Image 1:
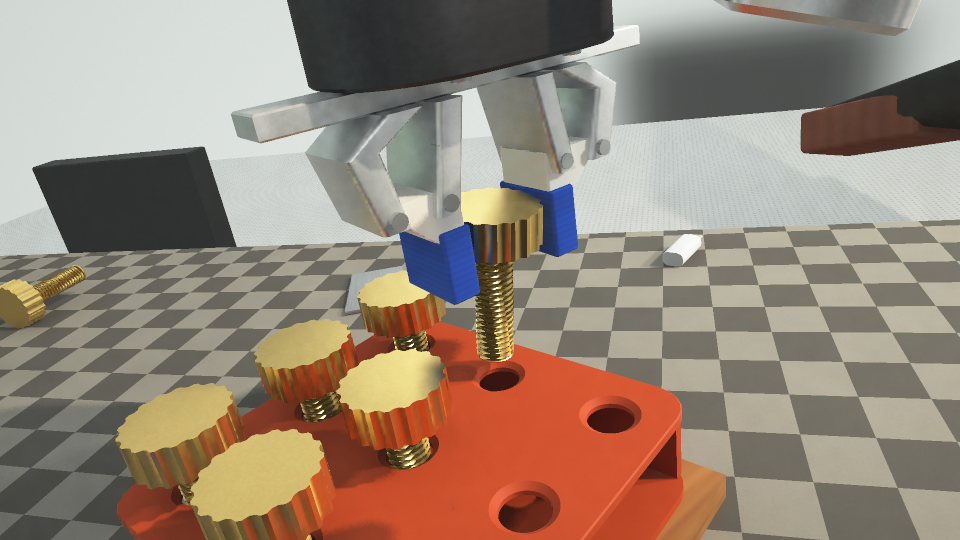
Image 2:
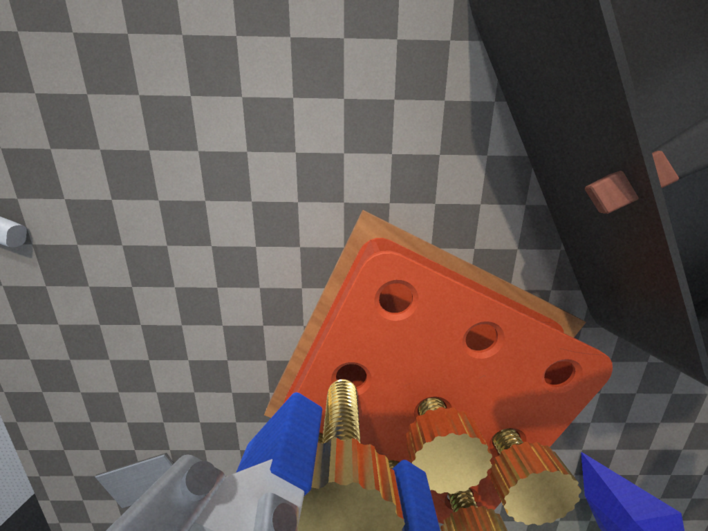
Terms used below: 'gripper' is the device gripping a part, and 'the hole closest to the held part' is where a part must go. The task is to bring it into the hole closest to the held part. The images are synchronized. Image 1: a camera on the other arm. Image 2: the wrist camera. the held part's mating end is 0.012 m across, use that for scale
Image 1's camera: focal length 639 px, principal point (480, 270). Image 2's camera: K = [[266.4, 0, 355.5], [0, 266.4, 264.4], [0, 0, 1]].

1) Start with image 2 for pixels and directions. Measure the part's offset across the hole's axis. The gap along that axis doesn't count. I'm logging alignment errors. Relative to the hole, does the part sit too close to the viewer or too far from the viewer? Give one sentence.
It sits too far from the viewer.
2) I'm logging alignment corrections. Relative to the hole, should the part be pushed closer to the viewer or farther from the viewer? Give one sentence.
It should be pushed closer to the viewer.
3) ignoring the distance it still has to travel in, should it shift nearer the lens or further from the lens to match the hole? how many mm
nearer the lens, 1.1 mm
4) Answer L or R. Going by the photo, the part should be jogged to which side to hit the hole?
R
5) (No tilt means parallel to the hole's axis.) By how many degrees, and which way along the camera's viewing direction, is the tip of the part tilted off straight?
7° away from the camera
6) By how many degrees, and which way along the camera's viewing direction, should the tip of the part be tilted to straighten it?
7° toward the camera
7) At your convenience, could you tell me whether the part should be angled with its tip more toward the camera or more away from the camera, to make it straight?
Toward
